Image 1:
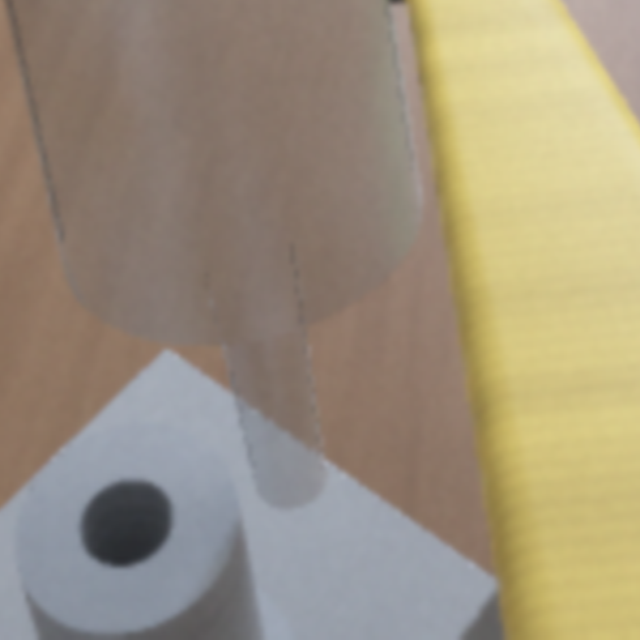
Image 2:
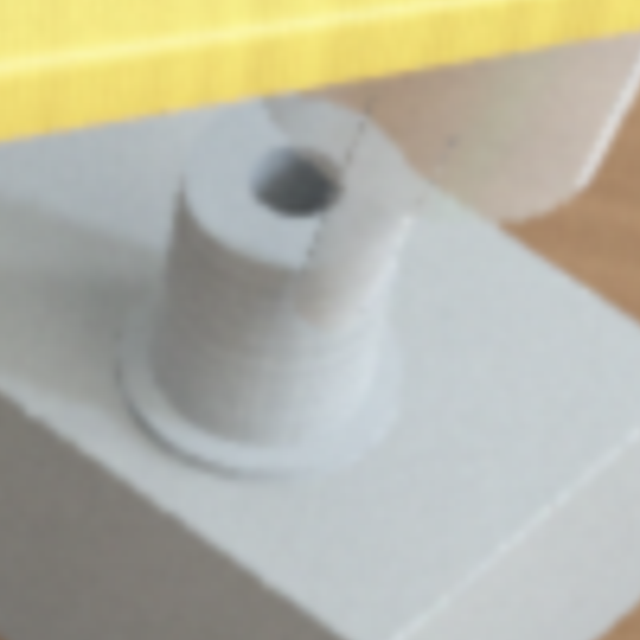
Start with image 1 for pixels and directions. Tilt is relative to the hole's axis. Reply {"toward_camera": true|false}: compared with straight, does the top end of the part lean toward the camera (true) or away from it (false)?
{"toward_camera": false}
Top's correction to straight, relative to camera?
10° toward the camera.
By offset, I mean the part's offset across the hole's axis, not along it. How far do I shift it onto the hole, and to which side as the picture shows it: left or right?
10.4 mm to the left
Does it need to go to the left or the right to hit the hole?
left
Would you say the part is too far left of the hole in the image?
No
